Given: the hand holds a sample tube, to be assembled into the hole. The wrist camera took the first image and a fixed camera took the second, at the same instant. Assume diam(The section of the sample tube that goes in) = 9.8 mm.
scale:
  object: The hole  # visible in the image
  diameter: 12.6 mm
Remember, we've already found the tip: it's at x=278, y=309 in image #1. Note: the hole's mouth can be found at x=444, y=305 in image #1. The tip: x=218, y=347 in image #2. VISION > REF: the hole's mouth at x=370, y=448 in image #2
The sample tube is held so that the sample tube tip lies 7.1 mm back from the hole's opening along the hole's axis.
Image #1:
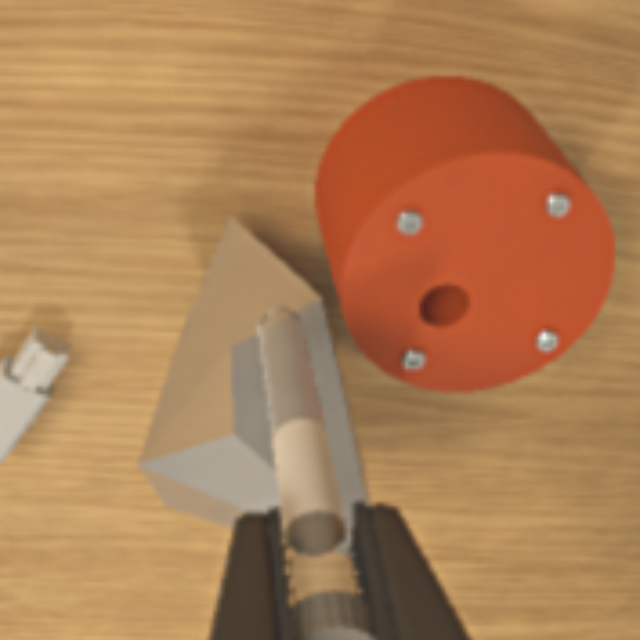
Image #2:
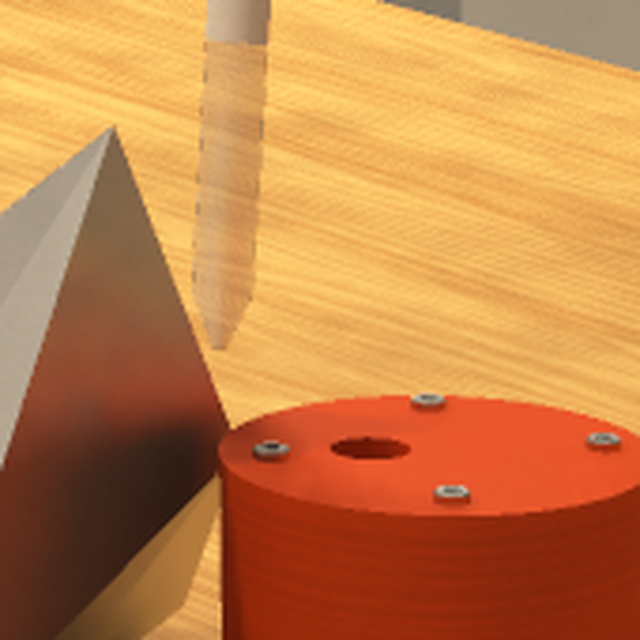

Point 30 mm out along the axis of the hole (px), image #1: x=477, y=387
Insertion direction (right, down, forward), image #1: [-0.04, -0.69, 0.72]
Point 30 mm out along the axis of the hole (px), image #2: x=370, y=259
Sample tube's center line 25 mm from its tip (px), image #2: x=228, y=191
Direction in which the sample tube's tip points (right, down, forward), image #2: [-0.12, 0.95, 0.29]
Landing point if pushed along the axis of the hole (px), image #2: x=219, y=389
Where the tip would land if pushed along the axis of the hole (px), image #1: x=274, y=291
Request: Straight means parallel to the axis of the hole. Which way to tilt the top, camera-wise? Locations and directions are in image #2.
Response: Toward the camera.
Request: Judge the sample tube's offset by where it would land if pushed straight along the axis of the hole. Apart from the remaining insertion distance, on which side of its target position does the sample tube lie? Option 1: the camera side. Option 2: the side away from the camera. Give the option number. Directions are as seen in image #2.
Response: 2
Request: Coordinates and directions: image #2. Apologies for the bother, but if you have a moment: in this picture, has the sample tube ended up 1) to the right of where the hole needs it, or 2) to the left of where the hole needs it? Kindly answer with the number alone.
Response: 2
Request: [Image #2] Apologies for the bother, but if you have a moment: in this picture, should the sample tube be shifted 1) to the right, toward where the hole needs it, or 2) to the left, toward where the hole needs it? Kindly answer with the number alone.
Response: 1
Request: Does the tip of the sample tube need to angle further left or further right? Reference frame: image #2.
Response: Further right
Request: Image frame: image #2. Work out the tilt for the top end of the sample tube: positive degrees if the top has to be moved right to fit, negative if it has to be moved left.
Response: -4°
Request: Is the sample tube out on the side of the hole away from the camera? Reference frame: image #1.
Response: No
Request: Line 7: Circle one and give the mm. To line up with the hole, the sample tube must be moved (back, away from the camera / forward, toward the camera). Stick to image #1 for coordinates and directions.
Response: Back, away from the camera, 18 mm
